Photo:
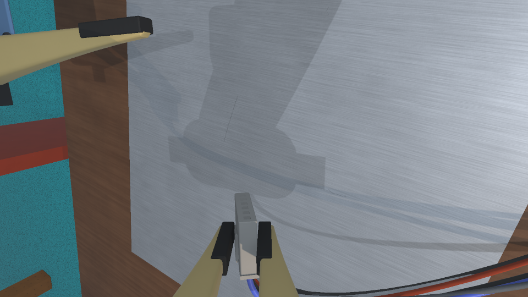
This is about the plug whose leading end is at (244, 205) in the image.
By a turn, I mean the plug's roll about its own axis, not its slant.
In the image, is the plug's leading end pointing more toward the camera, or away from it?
Toward
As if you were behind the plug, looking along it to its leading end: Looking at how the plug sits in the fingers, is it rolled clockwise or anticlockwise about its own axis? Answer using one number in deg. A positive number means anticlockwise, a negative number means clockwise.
-9
